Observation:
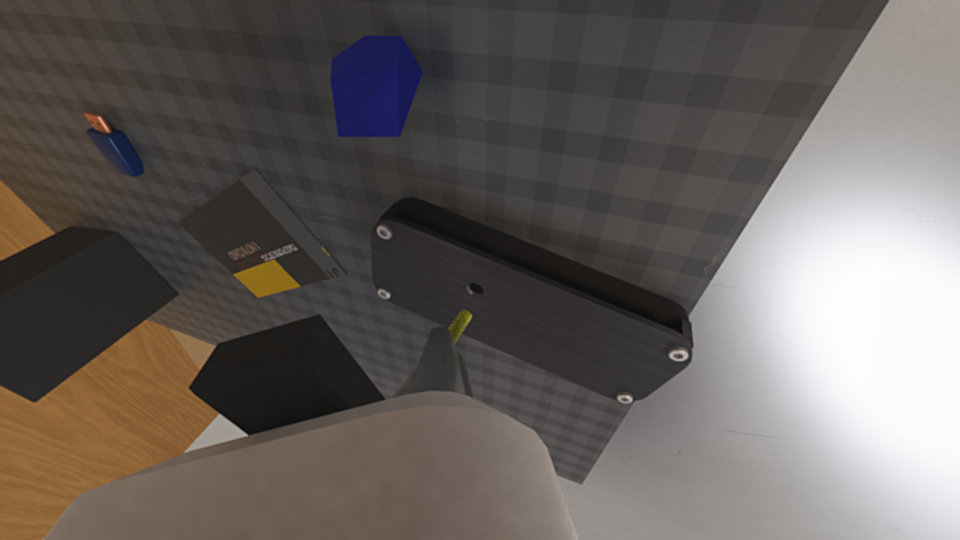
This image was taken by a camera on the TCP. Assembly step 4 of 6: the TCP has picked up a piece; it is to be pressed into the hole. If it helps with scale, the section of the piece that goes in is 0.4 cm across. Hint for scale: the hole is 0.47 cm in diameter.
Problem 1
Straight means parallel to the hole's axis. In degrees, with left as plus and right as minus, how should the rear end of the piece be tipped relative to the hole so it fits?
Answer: -6°
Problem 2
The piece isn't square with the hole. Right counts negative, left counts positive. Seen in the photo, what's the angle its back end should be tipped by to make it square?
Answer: -6°
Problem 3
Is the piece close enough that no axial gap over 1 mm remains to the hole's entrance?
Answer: No
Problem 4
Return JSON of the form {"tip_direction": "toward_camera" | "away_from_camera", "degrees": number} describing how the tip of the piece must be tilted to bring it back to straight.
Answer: {"tip_direction": "away_from_camera", "degrees": 5}
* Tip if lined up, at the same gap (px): (463, 313)
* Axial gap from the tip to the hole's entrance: 10.5 mm
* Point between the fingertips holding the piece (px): (446, 345)
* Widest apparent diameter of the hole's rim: 14 px
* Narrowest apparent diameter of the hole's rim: 9 px
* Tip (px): (466, 314)
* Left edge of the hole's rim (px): (468, 286)
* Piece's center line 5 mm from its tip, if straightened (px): (460, 326)
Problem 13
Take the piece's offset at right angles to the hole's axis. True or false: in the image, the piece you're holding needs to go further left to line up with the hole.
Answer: True
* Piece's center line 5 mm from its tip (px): (458, 326)
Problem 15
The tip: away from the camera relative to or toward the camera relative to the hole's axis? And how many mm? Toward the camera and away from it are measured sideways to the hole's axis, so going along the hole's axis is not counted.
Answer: Toward, 0.5 mm
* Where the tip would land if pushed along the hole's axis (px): (478, 290)
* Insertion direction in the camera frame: [0.34, -0.64, 0.68]
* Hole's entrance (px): (475, 289)
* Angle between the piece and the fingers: 34°
